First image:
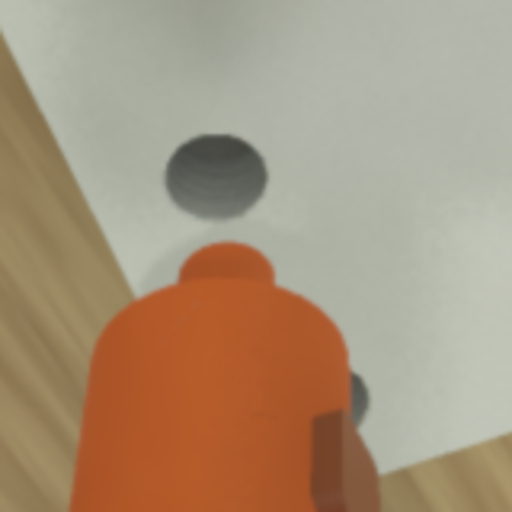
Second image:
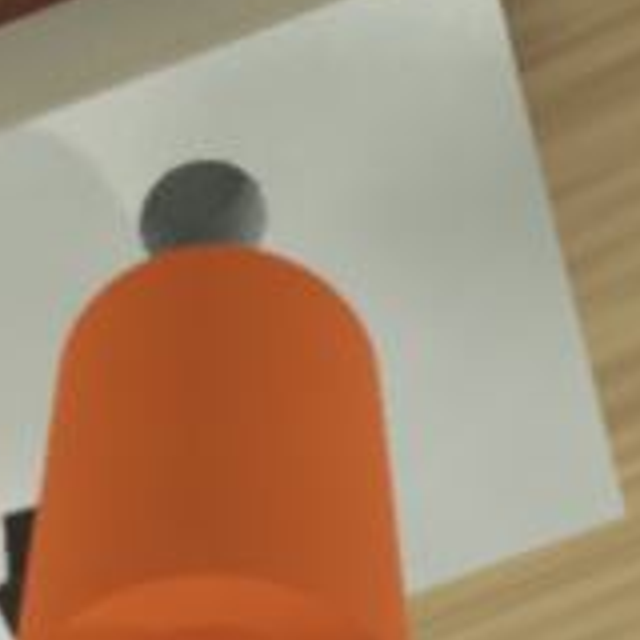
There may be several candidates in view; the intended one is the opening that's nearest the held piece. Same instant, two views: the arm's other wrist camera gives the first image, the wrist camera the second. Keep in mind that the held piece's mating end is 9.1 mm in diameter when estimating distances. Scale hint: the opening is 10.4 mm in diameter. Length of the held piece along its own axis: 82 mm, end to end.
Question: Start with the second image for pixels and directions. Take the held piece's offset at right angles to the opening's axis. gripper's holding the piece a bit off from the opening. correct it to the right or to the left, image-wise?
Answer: to the right
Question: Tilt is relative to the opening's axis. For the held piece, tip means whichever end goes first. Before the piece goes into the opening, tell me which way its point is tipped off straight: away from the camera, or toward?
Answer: Away
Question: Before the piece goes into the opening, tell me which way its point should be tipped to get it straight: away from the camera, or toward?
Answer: Toward
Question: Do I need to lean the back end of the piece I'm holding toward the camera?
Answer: No.
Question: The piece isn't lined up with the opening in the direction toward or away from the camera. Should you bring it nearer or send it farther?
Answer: Nearer
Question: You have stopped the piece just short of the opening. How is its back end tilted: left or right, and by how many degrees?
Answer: Left, 9°
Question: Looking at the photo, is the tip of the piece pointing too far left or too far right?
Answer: It's pointing too far right.
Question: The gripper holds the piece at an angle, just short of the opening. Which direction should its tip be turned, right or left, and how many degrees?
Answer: Left, 9 degrees
